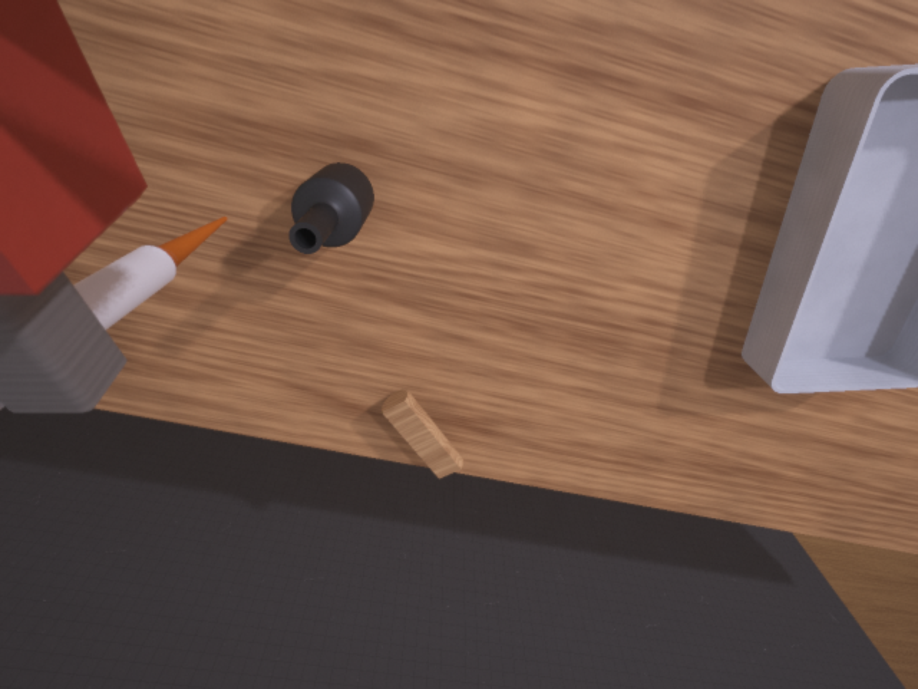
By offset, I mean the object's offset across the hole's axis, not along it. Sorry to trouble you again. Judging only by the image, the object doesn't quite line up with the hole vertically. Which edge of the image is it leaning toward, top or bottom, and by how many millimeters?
Top, 31.9 mm
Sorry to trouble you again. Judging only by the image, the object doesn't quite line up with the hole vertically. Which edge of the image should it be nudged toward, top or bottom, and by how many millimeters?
Bottom, 31.9 mm
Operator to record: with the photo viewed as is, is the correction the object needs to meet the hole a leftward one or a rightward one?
Leftward
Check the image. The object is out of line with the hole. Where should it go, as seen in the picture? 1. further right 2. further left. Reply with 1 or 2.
2
